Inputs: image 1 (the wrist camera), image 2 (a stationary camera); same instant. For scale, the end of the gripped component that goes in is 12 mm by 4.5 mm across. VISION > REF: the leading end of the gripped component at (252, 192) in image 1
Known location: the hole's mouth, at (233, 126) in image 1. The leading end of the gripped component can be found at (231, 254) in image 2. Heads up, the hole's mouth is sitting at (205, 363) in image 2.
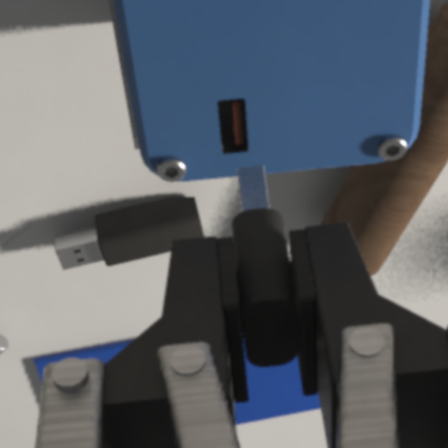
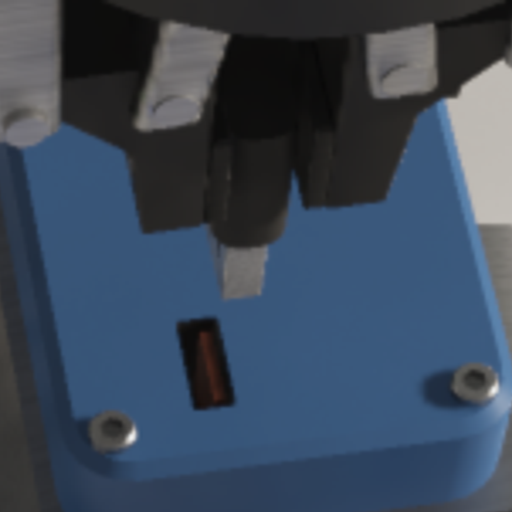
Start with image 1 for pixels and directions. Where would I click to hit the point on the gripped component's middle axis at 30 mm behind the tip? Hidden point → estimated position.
(269, 327)

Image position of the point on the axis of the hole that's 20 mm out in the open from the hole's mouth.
(242, 201)

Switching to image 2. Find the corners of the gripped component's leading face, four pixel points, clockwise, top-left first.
(201, 213), (241, 208), (261, 296), (221, 301)

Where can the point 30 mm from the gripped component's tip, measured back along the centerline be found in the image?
(251, 87)

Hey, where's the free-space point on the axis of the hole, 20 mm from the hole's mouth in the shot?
(217, 262)

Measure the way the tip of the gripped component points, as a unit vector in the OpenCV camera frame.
[0.08, 0.44, 0.90]

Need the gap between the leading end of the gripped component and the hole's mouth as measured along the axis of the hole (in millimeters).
19.4 mm

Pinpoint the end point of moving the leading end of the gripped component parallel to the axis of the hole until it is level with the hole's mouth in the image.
(219, 352)

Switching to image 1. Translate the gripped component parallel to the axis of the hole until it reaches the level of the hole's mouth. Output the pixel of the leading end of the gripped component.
(243, 120)

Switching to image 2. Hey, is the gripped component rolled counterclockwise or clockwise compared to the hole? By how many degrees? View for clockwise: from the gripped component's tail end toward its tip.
counterclockwise, 0.2°

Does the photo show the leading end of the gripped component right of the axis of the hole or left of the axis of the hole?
right

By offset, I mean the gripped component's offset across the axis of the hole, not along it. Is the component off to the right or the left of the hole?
It's off to the right.

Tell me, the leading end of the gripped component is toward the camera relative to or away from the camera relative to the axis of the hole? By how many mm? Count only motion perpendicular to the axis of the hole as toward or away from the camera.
away, 1.7 mm
